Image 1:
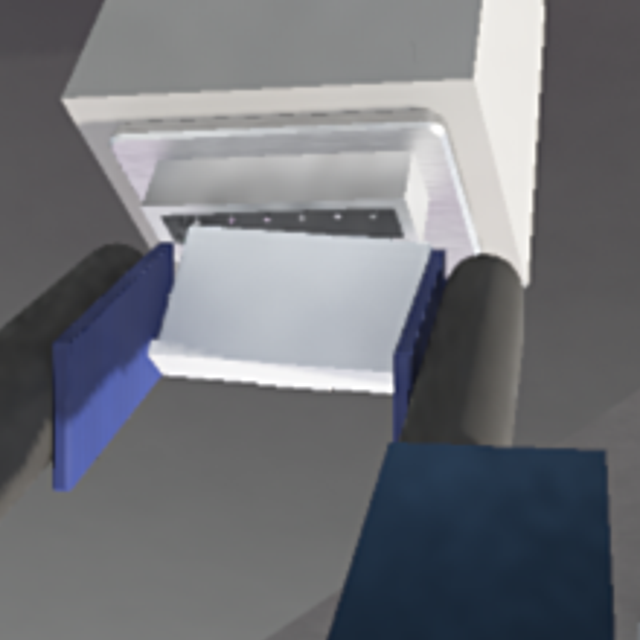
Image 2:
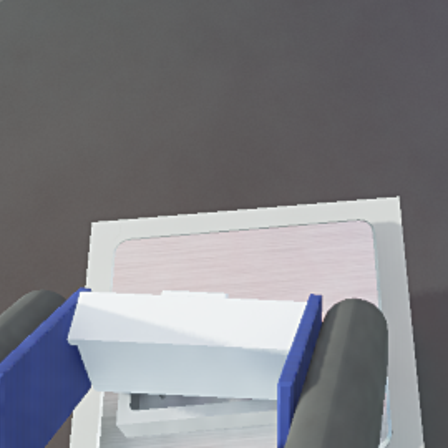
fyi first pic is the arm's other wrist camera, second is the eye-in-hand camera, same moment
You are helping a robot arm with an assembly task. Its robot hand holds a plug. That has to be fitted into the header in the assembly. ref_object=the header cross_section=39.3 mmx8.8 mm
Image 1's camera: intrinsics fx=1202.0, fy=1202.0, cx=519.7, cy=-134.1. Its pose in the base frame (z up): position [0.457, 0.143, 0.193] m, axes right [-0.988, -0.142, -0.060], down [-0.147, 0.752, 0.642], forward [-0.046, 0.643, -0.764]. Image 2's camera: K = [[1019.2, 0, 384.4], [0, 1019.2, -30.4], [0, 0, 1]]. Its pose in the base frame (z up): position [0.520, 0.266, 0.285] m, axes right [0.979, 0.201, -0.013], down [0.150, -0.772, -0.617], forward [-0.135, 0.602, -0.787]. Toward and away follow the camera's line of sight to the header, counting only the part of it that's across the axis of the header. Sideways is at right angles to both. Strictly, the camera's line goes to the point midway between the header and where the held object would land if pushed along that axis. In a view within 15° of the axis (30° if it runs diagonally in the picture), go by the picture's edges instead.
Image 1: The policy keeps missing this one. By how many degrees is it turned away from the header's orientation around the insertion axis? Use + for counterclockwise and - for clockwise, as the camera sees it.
-7.0°
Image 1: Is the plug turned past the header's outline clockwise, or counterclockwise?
clockwise
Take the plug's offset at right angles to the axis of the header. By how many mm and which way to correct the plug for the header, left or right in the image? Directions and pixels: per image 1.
5.5 mm left
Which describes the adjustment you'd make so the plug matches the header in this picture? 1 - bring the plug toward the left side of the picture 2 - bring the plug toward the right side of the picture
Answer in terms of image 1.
1
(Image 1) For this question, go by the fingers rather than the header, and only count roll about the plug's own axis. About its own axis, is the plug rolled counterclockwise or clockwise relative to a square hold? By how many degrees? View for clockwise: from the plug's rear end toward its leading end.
0.2° counterclockwise
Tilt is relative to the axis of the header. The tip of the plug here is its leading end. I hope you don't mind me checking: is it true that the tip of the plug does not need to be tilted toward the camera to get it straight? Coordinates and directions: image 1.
Yes
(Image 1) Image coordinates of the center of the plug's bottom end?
[313, 244]
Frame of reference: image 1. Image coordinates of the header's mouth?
[282, 226]
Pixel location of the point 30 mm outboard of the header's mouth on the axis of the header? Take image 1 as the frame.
[238, 409]
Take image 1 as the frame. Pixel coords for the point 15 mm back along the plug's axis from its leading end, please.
[294, 339]
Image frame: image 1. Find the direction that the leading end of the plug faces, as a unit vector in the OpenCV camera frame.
[0.08, -0.76, 0.64]
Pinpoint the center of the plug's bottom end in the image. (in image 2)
[200, 374]
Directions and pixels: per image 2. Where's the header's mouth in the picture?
[234, 377]
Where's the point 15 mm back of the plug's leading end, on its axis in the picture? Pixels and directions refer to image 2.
[192, 335]
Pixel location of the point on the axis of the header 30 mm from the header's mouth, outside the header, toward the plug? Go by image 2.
[211, 323]
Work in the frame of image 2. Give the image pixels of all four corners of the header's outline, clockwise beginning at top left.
[132, 363], [335, 345], [338, 392], [129, 411]
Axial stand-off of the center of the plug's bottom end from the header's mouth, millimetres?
3.3 mm
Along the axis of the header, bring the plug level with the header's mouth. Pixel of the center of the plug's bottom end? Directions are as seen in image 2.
[203, 379]
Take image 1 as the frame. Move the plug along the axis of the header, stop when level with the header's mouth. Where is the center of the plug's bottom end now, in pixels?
[317, 226]
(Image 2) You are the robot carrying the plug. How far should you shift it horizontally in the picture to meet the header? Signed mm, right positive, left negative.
+5.3 mm
